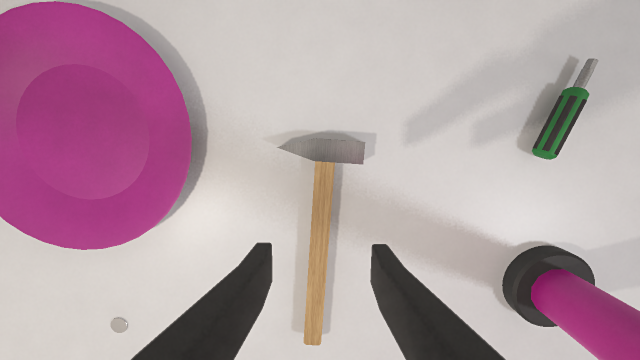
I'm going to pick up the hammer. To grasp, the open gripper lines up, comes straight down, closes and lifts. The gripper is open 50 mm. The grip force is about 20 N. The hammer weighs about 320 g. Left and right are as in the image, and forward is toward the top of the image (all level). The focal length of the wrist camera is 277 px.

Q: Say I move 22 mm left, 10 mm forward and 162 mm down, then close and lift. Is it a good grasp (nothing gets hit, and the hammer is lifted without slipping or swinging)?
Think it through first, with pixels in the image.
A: Open fingertips: (278, 185) and (324, 185)
Their height above the table: 7 mm
Way in: a finger hits the hammer at (324, 197).
Answer: No

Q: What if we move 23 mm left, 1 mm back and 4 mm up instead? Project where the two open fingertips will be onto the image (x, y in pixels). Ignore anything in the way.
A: (224, 269) and (325, 270)

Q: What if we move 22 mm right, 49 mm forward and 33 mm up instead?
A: (312, 176) and (451, 178)

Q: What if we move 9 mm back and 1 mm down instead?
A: (273, 277) and (369, 278)

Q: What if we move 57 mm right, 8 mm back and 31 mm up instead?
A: (401, 318) and (527, 320)
